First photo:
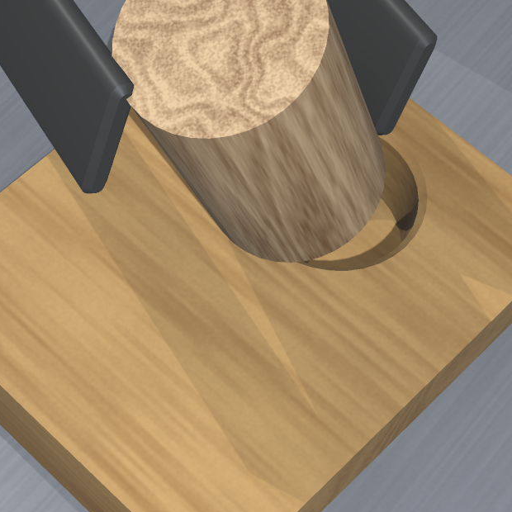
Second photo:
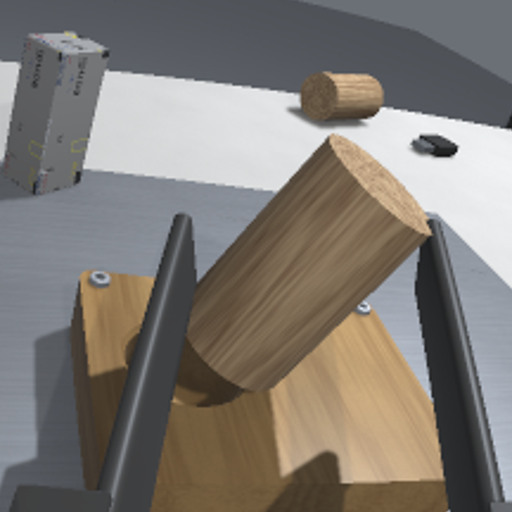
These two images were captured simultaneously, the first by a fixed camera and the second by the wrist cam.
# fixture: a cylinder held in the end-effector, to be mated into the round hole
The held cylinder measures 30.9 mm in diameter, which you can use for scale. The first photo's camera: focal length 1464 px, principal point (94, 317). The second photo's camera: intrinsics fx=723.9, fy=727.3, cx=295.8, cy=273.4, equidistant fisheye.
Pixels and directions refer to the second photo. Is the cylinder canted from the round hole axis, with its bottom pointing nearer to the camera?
yes
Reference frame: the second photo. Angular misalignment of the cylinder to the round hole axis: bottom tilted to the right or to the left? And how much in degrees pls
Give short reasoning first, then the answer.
Bottom at (231, 340)
50 mm back along its center line: (371, 194)
If it were straight, that would be at (295, 155)
The difference has a component of 85.3 px to the right
At about 4.62 px/mm, that's 85.3 / 4.62 = 18.5 mm
Its upper end leans asin(18.5 / 50) = 22° that way, so its bottom points to the left
Answer: left, 22°
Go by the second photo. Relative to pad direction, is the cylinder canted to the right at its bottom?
no
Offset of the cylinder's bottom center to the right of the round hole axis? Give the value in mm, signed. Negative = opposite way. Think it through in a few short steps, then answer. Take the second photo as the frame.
Bottom at (231, 340), round hole at (186, 360)
Gap along the axis ≈ 9.6 mm
Pushed straight in, it lands at (220, 370)
Its miss has a component of 36.1 px to the right
Scale that way ≈ 3.98 px/mm
Offset = 36.1 / 3.98 = 9.1 mm
Answer: +9.1
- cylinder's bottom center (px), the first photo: (294, 177)
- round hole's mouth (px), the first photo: (332, 188)
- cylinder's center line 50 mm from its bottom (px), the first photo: (224, 46)
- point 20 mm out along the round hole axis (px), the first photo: (350, 123)
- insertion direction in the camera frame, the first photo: [-0.01, 0.46, 0.89]
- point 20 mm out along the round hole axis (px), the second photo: (206, 295)
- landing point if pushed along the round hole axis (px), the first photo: (287, 206)
